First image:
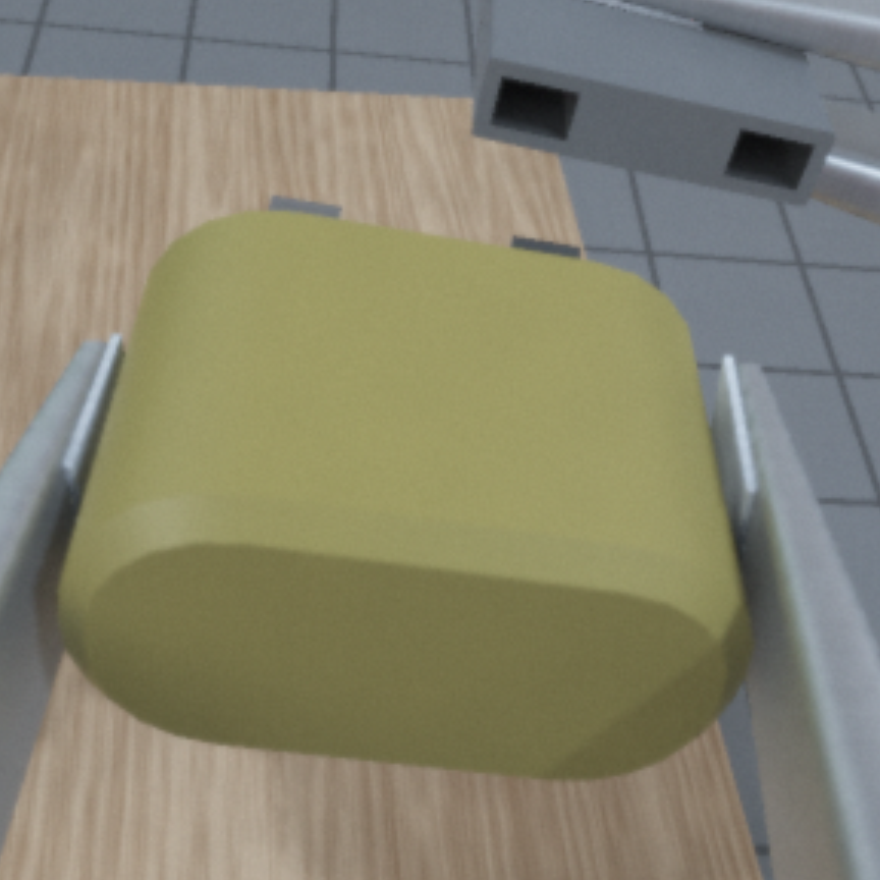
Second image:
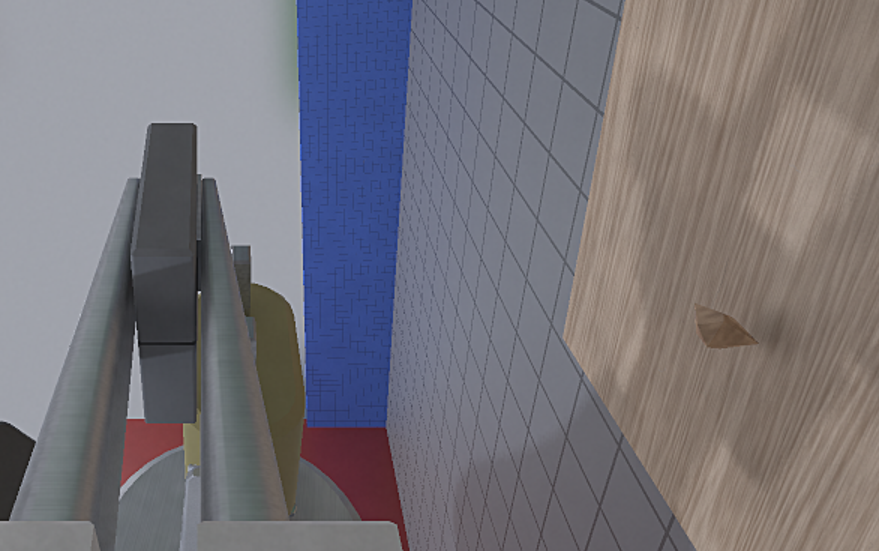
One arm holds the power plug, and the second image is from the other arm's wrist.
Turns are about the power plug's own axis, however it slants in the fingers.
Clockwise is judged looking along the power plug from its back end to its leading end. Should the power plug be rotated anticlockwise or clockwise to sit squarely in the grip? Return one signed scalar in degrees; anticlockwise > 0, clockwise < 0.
10.3
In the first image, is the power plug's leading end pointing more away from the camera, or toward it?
away
